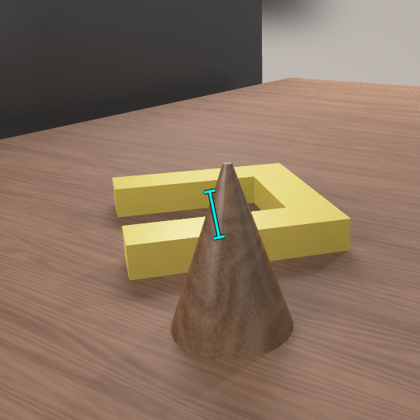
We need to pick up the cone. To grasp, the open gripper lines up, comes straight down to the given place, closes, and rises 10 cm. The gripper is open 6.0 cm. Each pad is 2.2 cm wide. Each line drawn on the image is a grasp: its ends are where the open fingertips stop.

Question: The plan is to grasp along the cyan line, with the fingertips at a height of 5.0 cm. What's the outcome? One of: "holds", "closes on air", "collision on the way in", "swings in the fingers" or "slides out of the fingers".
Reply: holds
